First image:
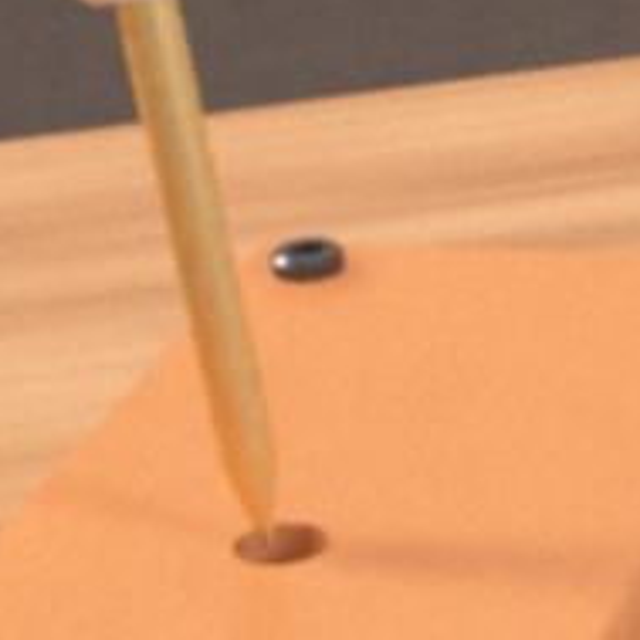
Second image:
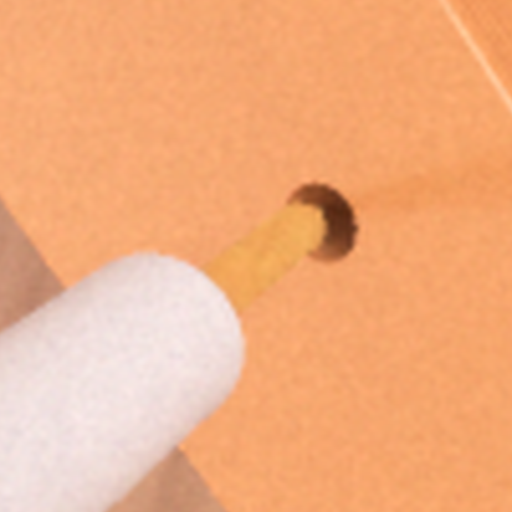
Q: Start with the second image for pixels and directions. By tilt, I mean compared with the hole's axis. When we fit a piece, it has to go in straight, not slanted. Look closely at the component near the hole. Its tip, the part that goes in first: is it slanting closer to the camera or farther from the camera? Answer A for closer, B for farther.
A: B

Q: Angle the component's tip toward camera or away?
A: toward

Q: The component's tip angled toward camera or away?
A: away

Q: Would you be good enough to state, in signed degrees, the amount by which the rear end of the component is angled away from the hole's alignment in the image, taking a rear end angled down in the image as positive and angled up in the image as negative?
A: +5°

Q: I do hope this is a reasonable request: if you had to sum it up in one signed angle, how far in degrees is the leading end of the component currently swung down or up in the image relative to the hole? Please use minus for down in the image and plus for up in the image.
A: +5°

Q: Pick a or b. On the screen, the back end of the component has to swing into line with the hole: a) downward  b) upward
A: b

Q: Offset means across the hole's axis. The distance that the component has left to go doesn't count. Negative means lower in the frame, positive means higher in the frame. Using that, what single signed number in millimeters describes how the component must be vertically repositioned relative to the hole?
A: -0.8 mm
